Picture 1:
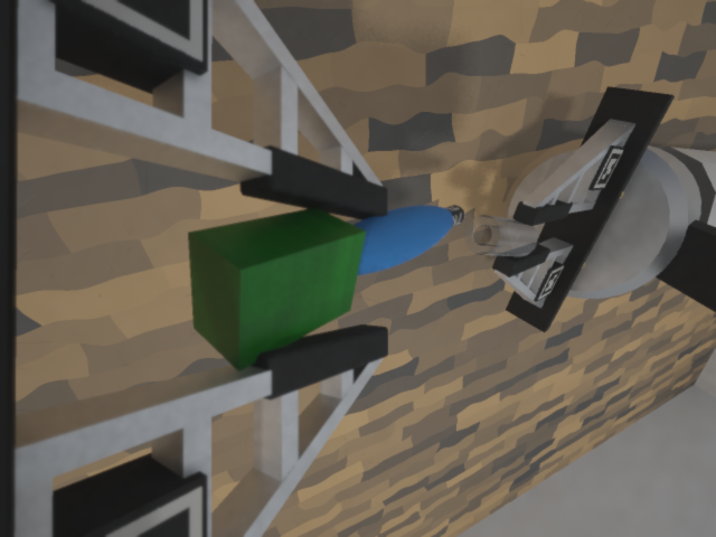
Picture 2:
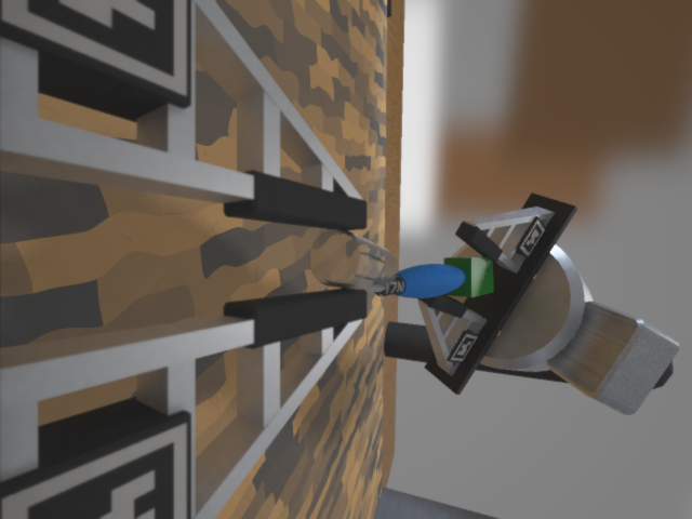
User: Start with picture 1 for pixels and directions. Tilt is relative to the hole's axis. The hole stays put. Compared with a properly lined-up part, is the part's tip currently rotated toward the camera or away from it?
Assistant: The tip is rotated 14° away from the camera.
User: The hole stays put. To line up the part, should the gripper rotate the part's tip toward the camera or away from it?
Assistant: Rotate the tip 14° toward the camera.
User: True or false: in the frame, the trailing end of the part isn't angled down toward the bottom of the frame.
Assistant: False
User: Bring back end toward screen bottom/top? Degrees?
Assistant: Toward screen top, 13°
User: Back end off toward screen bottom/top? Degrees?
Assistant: Toward screen bottom, 13°
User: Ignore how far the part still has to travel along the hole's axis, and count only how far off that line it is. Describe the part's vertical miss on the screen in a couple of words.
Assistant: Too far up
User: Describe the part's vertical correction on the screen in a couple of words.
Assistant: Move it down
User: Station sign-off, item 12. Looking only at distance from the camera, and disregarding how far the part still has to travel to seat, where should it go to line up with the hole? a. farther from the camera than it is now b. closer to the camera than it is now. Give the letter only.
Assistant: b
